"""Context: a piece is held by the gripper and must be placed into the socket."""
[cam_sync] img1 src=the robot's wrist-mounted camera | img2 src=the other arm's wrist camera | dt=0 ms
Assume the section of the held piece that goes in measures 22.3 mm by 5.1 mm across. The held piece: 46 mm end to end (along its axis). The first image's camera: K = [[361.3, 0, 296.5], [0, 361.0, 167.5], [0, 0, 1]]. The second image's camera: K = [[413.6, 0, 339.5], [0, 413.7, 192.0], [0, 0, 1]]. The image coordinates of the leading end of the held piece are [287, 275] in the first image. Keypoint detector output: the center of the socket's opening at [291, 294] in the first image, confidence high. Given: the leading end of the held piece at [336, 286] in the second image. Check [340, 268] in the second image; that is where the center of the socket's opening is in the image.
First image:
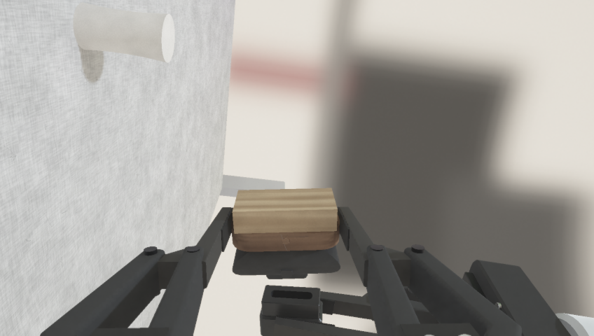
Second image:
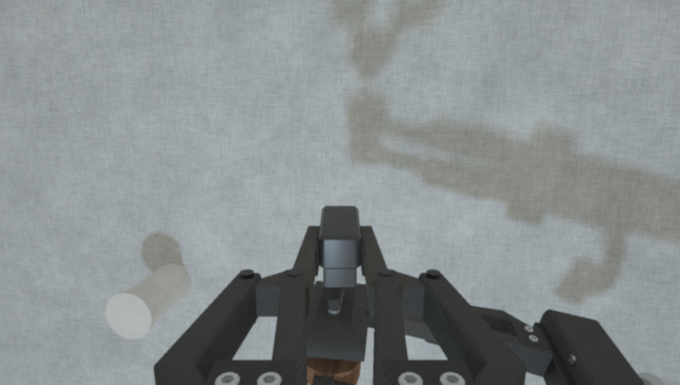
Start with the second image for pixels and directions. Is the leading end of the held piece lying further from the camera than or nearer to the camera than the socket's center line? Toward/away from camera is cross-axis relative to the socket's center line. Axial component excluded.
Further

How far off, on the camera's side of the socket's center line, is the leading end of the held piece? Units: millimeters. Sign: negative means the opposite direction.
-2.4

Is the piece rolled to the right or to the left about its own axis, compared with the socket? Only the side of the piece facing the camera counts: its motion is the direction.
Left

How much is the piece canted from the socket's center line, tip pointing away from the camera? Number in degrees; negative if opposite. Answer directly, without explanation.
0

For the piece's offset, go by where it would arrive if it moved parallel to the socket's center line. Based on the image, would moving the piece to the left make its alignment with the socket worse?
Yes

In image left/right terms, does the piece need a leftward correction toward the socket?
No
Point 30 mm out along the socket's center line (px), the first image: [290, 248]
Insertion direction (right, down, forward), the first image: [0.01, 0.92, 0.38]
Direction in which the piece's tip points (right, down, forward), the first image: [0.01, 0.92, 0.38]
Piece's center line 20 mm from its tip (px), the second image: [336, 322]
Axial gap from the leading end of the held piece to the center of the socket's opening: 11.2 mm
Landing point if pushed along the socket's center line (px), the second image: [336, 265]
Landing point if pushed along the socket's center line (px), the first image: [287, 292]
